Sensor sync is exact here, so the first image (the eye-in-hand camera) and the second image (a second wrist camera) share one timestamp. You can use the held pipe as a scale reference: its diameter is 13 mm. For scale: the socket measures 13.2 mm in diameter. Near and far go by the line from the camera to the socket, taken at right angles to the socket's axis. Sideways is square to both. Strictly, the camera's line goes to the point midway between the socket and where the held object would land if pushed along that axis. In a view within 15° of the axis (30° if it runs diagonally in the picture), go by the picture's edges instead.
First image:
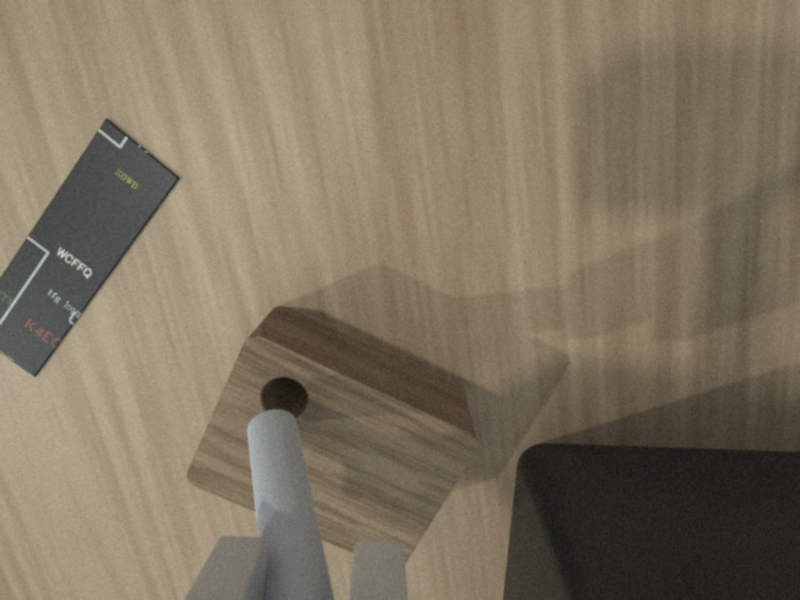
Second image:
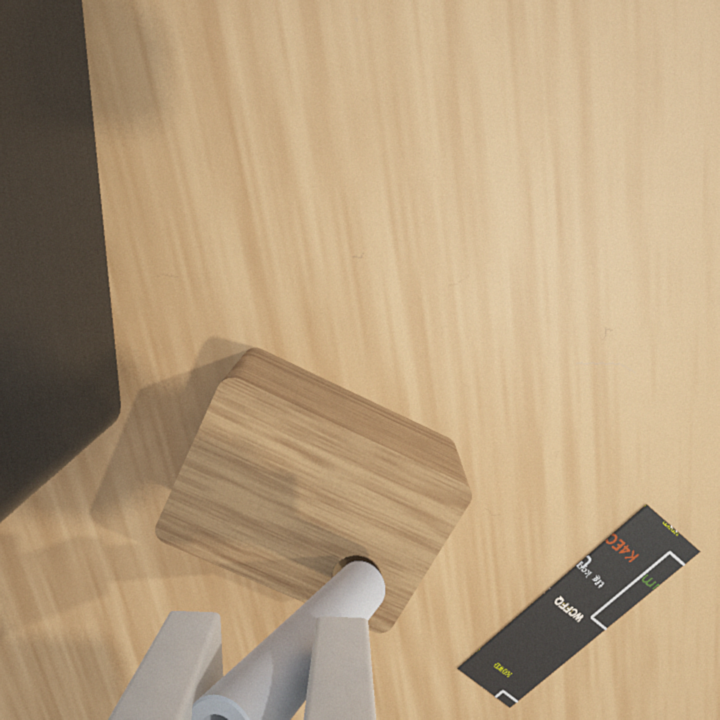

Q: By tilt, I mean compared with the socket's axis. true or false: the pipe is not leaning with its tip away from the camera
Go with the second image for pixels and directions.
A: false
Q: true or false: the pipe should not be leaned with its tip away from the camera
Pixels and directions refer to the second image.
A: true
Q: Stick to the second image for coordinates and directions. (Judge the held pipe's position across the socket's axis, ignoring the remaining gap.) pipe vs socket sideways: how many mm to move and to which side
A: 1.5 mm, left
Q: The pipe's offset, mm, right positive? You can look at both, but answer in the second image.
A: 1.5 mm
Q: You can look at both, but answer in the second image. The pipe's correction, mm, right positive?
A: -1.5 mm
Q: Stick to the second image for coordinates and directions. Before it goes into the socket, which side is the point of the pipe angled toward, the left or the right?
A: It's angled toward the right.
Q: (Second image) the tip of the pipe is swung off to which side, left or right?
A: right
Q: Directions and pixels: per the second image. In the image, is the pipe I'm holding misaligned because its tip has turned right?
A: Yes
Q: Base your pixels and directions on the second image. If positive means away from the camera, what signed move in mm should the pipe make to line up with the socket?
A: +4.0 mm
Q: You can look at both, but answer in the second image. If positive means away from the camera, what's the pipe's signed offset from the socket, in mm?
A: -4.0 mm
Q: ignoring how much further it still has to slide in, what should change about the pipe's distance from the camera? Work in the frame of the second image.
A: make it farther
